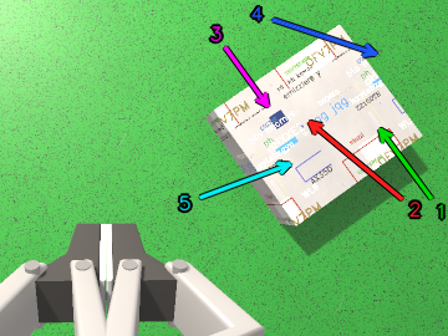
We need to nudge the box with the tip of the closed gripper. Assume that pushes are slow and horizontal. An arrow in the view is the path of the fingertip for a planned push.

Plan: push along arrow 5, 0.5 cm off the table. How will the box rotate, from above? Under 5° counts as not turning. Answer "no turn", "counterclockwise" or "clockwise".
counterclockwise
